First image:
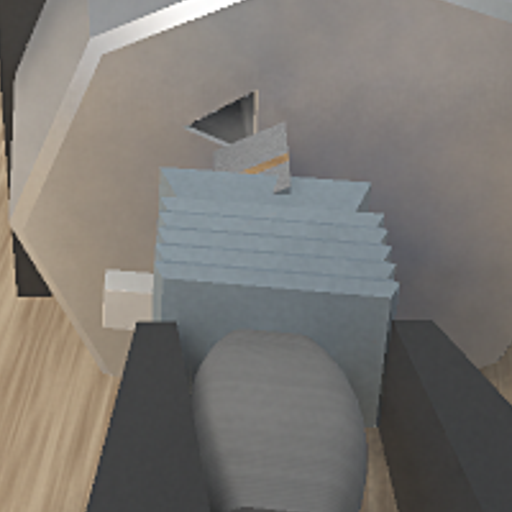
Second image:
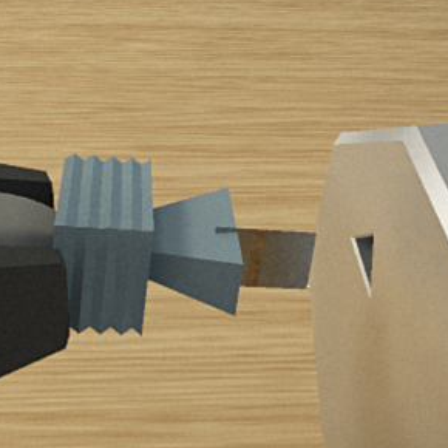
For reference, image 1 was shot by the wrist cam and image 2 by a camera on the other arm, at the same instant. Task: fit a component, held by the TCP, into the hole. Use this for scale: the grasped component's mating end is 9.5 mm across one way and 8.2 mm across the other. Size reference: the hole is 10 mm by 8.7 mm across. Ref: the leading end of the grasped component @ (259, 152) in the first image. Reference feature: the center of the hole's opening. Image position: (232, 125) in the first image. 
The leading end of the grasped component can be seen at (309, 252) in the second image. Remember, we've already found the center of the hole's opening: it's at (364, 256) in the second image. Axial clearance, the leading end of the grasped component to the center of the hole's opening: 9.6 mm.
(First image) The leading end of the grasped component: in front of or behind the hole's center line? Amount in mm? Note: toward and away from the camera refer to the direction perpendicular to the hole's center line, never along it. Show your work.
The first image: tip at (259, 152), hole at (232, 125)
The second image: tip at (309, 252), hole at (364, 256)
Let g be the gap along the axis, d the offset away from the first image's camera, and s the offset to the right in the first image
s ≈ 2.5 mm
In the first image it looks 3.9 mm out along the axis: 0.61 g + 0.79 d - 0.01 s = 3.9
In the second image it looks 8.0 mm out along the axis: 0.95 g + 0.1 d - 0.31 s = 8.0
Solving: g = 9.5 mm, d = -2.4 mm
Final answer: 2.4 mm in front
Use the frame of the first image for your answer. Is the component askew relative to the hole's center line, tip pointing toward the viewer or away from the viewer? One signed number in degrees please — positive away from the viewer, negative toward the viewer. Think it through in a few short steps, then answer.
If it were straight, the component would be seen about 39° from end-on
It's seen about 31° from end-on
Its tail end leans 39 - 31 = 8° toward the viewer, so its tip points away from the viewer
Final answer: 8
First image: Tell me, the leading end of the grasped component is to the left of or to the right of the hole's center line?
right
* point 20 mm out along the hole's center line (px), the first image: (256, 230)
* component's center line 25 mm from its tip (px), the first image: (266, 280)
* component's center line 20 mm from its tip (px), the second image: (172, 244)
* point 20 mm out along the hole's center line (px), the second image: (236, 272)
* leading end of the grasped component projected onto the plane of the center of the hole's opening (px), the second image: (370, 244)
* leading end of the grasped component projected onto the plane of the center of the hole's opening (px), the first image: (247, 106)
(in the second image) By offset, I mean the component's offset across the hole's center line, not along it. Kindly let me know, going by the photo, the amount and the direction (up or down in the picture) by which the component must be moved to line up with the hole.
Down, 1.6 mm
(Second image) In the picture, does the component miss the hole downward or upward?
It misses upward in the picture.
